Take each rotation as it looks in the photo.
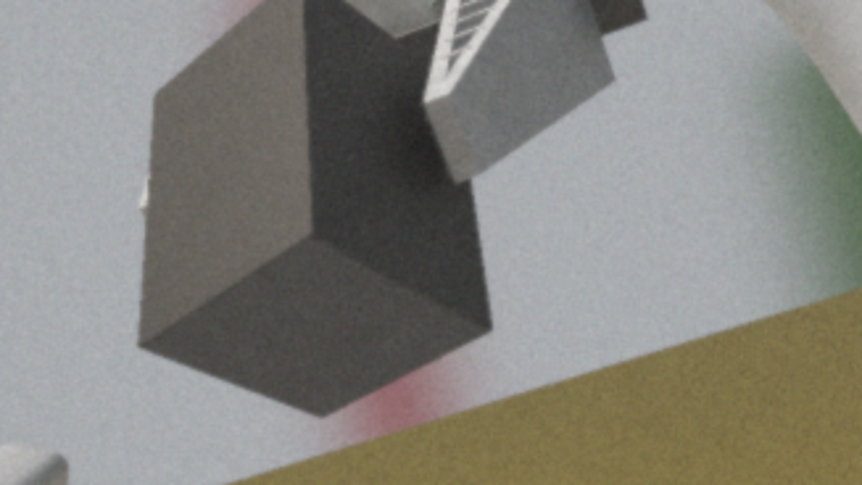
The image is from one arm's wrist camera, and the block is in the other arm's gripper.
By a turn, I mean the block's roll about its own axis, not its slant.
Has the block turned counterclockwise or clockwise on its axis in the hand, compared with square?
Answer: counterclockwise

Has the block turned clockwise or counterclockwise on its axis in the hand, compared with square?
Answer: counterclockwise
